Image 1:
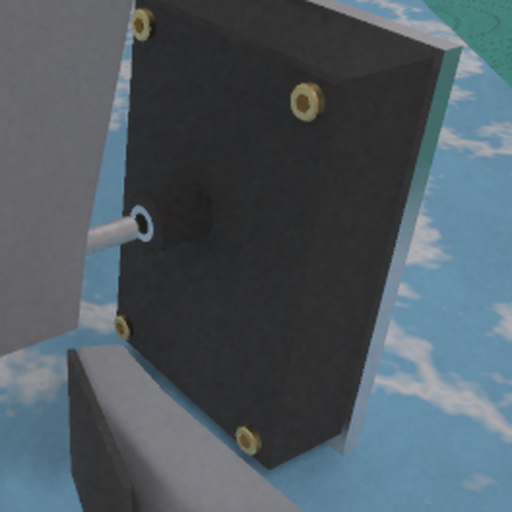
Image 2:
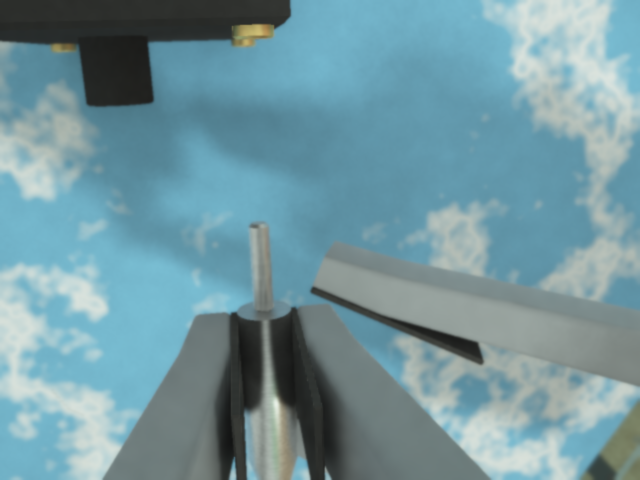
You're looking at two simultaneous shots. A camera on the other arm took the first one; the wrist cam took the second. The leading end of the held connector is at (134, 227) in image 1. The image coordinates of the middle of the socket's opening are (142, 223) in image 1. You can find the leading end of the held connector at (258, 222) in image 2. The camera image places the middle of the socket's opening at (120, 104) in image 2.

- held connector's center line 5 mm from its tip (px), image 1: (108, 235)
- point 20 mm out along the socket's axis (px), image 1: (58, 250)
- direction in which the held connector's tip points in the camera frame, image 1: [0.85, -0.28, 0.45]
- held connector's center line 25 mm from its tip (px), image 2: (266, 341)
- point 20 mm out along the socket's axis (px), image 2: (132, 199)
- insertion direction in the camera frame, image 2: [-0.03, -0.96, -0.28]
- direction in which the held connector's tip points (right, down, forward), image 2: [-0.03, -0.96, -0.28]
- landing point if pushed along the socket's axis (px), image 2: (251, 105)
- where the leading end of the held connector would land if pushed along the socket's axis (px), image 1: (238, 193)
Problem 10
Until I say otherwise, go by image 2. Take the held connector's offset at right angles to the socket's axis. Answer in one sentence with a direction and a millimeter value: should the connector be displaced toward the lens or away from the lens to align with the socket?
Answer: It should be displaced 21.2 mm away from the lens.
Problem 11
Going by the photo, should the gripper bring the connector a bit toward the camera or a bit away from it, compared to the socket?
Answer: A bit away from the camera, 21.2 mm.
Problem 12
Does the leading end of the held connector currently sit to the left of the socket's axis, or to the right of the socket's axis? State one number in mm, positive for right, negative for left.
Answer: +24.6
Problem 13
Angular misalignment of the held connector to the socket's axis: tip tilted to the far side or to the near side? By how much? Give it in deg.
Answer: 0.0°
